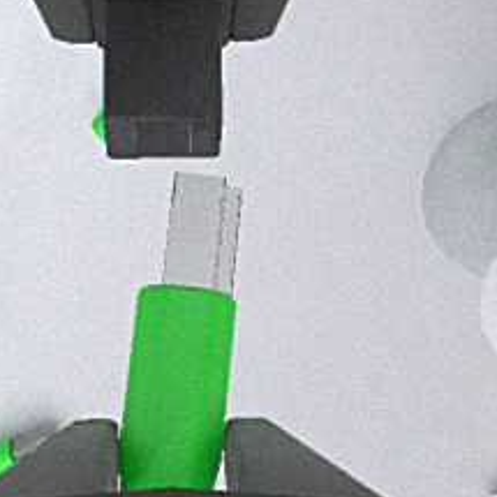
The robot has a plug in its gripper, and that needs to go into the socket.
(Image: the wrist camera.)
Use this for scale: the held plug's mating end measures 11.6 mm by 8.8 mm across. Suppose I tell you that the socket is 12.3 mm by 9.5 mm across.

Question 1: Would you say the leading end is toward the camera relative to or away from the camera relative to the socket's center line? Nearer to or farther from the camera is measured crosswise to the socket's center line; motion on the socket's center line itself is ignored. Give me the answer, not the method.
Away
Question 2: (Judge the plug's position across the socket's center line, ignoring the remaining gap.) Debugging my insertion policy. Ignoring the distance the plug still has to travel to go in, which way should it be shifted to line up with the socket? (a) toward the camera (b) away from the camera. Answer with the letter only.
a
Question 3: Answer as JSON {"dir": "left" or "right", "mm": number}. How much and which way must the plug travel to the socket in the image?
{"dir": "left", "mm": 4.5}
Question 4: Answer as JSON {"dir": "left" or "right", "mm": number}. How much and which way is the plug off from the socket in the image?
{"dir": "right", "mm": 4.5}
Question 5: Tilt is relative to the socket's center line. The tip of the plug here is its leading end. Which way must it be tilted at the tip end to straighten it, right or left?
left
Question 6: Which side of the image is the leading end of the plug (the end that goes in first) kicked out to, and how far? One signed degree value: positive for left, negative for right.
-7°
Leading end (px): (199, 188)
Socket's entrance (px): (163, 138)
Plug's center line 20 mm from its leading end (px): (182, 339)
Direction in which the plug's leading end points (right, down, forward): [0.12, -0.94, 0.31]
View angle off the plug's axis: 72 degrees
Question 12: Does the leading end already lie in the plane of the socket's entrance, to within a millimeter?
No
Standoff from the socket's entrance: 4.6 mm
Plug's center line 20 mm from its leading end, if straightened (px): (201, 340)
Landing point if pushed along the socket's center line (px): (198, 154)
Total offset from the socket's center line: 7.8 mm
